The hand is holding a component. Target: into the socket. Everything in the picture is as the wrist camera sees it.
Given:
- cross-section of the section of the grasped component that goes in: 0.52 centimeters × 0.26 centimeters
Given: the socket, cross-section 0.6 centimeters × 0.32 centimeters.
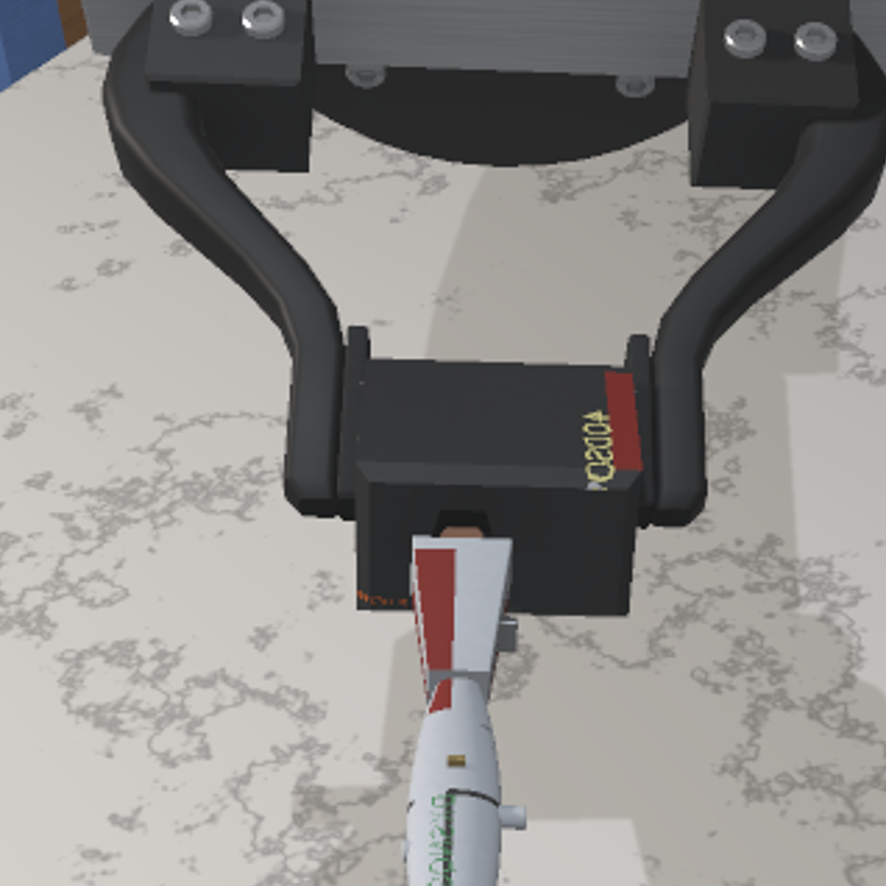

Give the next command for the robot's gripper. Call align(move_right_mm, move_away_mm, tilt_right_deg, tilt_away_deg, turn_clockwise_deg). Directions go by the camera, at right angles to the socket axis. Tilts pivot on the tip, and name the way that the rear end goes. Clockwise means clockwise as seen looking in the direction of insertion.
align(0.0, -0.1, 0, 0, 0)
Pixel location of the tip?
x=462, y=535
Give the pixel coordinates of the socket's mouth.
x=462, y=524
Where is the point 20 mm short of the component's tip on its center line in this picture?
x=458, y=670
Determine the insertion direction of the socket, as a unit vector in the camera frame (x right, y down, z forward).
[-0.02, -0.59, 0.81]
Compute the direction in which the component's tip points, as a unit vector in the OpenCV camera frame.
[-0.02, -0.59, 0.81]
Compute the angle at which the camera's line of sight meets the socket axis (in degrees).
36
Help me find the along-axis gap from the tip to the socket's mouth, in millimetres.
1.8
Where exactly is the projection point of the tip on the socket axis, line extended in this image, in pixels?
x=462, y=535
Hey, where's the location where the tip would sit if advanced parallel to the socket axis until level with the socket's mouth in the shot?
x=462, y=524
